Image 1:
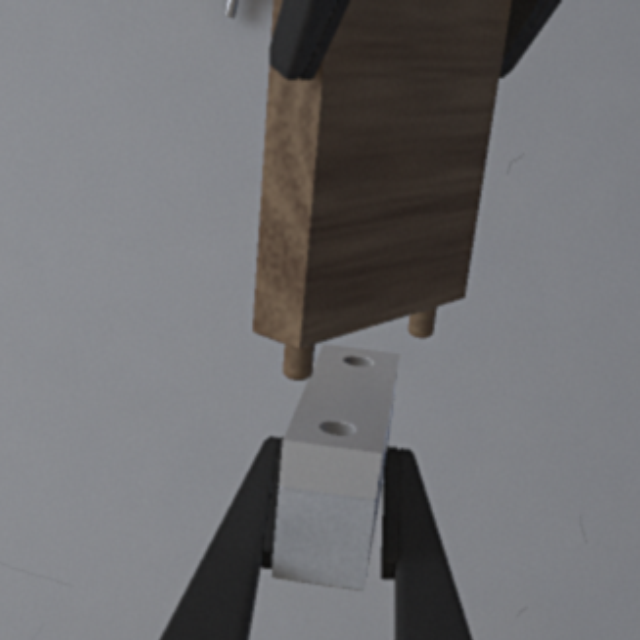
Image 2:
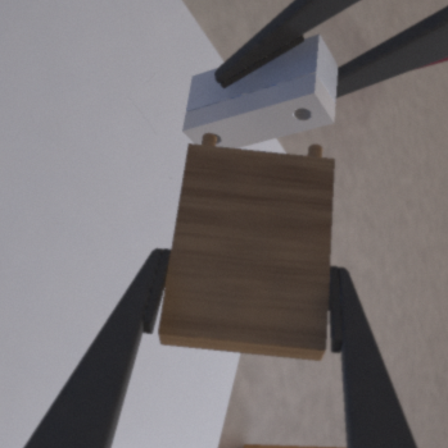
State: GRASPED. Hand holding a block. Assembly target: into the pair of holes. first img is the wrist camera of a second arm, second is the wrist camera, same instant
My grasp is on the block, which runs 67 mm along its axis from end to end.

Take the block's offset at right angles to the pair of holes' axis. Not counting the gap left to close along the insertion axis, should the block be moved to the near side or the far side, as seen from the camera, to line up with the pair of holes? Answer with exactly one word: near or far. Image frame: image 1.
far

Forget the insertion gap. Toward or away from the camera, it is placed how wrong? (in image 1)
Too much toward the camera

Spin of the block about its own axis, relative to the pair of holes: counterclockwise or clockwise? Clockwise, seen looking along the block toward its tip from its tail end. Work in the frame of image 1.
Clockwise

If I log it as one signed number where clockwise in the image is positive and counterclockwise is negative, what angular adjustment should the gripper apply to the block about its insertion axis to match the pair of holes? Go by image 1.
-32°

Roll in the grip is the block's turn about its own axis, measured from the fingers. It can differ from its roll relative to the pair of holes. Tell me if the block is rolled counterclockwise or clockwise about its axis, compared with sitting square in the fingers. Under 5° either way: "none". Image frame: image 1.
none

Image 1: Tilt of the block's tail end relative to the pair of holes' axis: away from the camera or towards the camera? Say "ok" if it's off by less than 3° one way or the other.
ok

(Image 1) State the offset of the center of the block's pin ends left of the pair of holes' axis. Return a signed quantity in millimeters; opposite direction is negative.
-1.7
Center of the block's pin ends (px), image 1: [363, 354]
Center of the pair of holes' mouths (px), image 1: [348, 391]
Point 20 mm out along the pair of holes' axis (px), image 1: [361, 274]
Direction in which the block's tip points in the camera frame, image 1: [-0.10, 0.90, 0.43]
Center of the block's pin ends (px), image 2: [262, 141]
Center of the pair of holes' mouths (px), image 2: [256, 127]
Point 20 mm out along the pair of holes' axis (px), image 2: [249, 179]
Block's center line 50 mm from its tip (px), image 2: [247, 288]
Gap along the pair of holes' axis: 8.2 mm
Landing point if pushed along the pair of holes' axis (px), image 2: [265, 120]
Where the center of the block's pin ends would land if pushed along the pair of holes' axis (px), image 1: [357, 402]

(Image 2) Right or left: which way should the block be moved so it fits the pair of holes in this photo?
left

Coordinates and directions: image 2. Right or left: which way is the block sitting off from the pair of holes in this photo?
right
